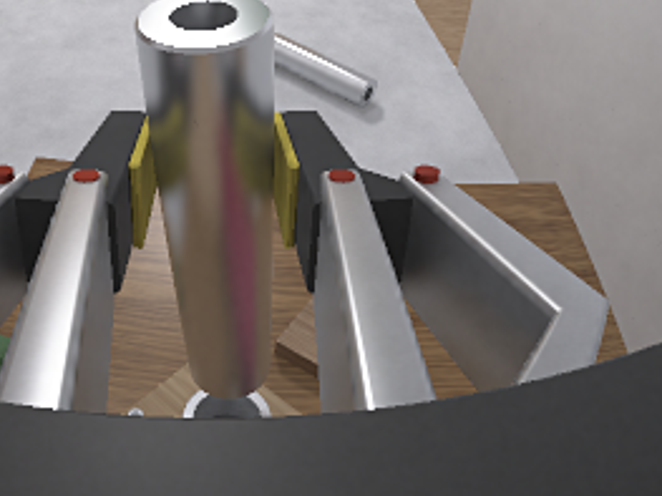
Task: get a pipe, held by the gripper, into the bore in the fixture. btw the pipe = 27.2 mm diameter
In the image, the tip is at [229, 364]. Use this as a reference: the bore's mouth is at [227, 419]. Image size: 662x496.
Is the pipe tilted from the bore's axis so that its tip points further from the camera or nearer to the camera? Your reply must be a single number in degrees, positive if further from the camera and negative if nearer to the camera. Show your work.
Tip at [229, 364]
50 mm back along its center line: [223, 278]
If it were straight, that would be at [233, 281]
The difference has a component of 2.9 px further from the camera
At about 2.84 px/mm, that's 2.9 / 2.84 = 1.0 mm
Its tail end leans asin(1.0 / 50) = 1° that way, so its tip points nearer to the camera
=> -1

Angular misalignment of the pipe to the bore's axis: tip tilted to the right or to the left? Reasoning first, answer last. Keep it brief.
Tip at [229, 364]
50 mm back along its center line: [223, 278]
If it were straight, that would be at [233, 281]
The difference has a component of 10.5 px to the left
At about 3.64 px/mm, that's 10.5 / 3.64 = 2.9 mm
Its tail end leans asin(2.9 / 50) = 3° that way, so its tip points to the right
=> Right

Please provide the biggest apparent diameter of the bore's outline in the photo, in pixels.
69 px

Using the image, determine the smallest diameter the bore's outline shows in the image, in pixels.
59 px

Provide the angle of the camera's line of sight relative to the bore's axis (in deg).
23°

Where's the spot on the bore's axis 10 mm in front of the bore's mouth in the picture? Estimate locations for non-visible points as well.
[227, 409]

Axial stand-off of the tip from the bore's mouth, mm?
Unclear from this far: roughly 32 to 58 mm. A closer look would help.

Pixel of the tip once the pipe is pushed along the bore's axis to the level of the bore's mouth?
[227, 416]
